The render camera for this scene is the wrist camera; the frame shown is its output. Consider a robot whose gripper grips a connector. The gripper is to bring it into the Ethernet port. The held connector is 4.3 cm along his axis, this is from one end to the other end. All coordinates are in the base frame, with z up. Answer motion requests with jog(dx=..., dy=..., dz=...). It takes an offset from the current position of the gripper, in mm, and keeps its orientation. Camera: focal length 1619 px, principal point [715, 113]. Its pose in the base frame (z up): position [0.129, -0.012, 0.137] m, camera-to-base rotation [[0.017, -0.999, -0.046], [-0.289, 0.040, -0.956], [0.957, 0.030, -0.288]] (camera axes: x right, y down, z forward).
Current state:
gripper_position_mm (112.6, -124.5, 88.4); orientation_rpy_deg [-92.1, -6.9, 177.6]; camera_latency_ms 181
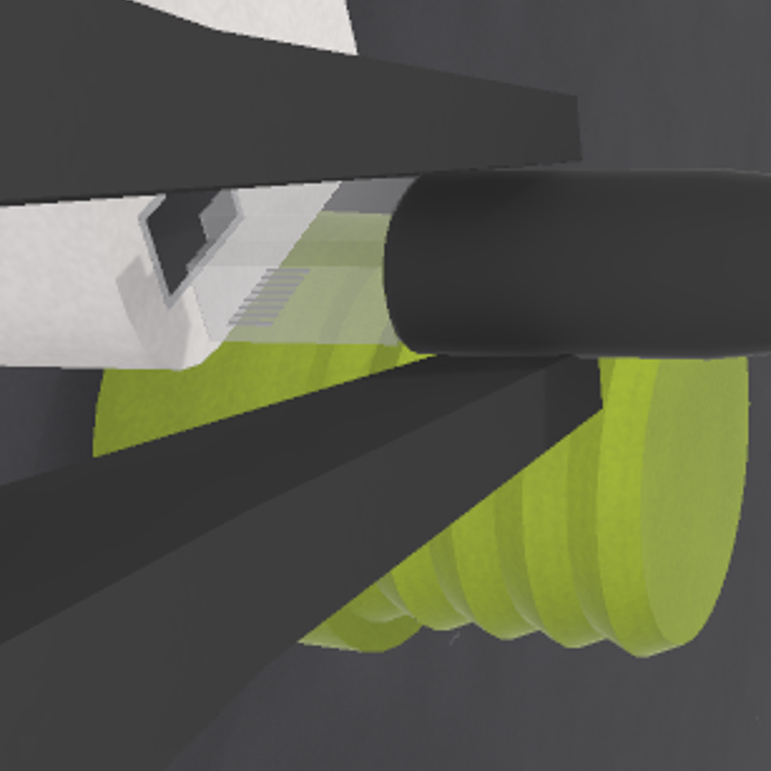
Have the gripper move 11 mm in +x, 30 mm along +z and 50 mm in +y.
jog(dx=11.0, dy=50.0, dz=30.0)
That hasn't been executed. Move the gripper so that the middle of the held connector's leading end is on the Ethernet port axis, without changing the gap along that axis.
jog(dx=2.6, dy=-5.4, dz=-0.5)
